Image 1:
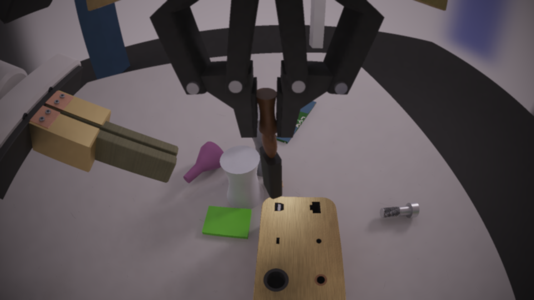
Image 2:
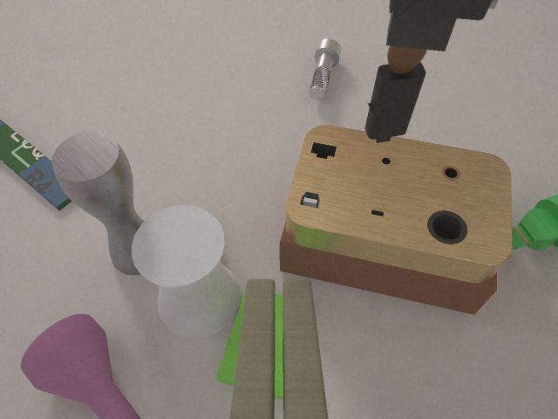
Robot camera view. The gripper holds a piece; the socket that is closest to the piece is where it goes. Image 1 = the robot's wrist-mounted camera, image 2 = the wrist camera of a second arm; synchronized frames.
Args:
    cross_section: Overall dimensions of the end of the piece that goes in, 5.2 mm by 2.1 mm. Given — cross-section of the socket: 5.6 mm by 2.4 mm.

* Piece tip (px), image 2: (382,140)
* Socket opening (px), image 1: (277,240)

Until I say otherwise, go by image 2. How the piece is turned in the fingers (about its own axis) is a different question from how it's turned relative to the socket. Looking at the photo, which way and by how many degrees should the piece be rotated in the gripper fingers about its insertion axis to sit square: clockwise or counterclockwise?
clockwise, 21°
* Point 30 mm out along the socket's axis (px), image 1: (278,222)
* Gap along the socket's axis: 53.8 mm
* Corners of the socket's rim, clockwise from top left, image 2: (371,209), (383,212), (383,216), (371,213)

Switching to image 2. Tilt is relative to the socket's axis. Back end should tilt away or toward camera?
away

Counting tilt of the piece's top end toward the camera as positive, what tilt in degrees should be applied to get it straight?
-2°

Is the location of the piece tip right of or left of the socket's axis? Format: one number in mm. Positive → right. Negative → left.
-5.9

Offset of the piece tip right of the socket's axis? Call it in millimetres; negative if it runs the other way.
-5.9
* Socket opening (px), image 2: (377,213)
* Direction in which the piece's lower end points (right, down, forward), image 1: [0.06, 0.73, 0.68]
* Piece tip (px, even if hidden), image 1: (273,194)
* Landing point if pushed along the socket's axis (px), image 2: (362,217)
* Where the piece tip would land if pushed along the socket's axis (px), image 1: (273,233)

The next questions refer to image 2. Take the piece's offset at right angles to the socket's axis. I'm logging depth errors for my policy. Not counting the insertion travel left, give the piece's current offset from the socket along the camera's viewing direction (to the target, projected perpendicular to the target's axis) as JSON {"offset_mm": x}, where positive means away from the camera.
{"offset_mm": -4.4}

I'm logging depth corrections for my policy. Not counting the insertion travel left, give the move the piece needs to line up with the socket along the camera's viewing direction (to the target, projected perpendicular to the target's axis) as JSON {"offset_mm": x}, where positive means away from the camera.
{"offset_mm": 4.4}

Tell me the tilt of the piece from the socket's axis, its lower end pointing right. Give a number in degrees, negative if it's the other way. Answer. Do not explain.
-1

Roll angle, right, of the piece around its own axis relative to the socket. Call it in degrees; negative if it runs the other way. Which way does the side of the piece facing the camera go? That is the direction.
25
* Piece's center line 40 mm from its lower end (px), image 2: (406,55)
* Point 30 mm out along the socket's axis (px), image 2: (389,174)
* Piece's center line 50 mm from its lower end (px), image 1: (268,128)
